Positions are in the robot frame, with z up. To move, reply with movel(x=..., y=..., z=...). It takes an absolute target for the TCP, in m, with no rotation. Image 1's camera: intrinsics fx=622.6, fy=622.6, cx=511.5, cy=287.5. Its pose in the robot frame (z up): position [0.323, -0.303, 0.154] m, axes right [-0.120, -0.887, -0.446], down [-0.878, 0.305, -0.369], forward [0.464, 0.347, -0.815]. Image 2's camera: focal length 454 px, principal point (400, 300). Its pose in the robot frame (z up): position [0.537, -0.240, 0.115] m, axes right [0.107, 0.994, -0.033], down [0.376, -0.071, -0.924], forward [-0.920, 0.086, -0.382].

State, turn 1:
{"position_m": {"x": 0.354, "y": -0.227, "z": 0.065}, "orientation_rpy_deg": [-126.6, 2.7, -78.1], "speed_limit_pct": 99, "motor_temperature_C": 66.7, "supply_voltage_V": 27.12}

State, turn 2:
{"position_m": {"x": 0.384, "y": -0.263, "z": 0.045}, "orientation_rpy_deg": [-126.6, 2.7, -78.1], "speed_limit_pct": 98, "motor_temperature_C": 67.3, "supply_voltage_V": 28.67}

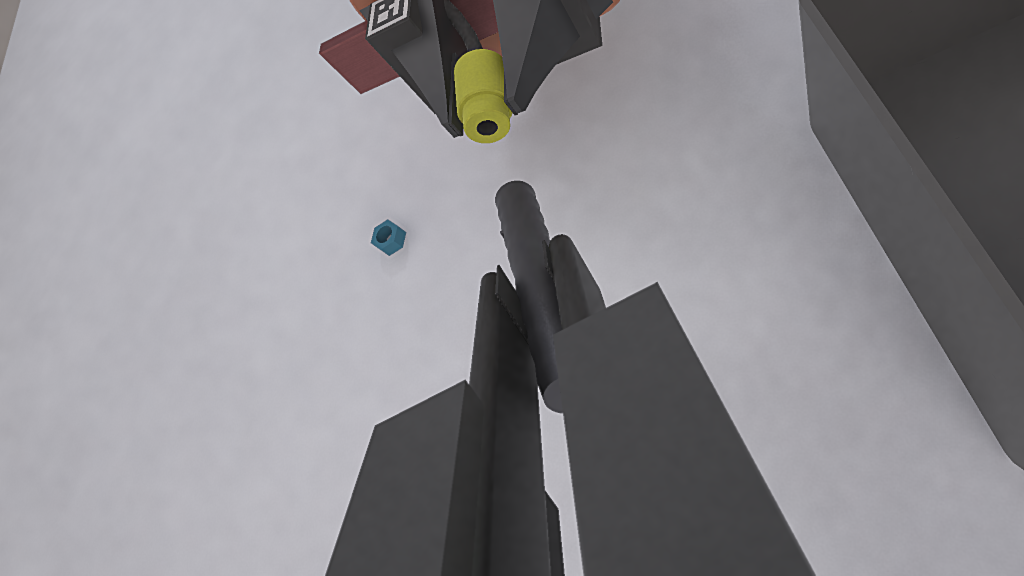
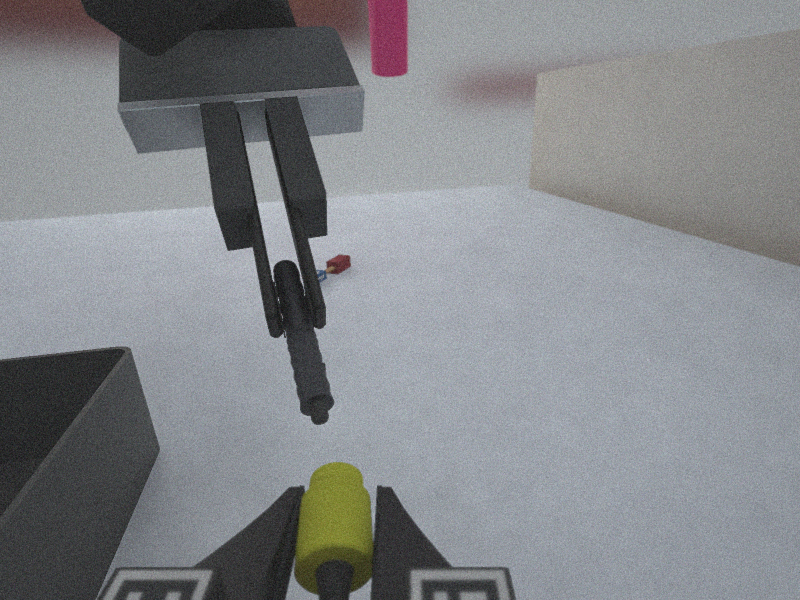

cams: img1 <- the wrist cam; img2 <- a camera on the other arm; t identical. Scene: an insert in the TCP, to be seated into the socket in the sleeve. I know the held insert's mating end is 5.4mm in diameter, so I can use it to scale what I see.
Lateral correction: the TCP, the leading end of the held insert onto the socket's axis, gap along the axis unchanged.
movel(x=0.384, y=-0.258, z=0.046)
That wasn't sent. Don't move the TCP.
movel(x=0.384, y=-0.263, z=0.045)
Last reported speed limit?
98%
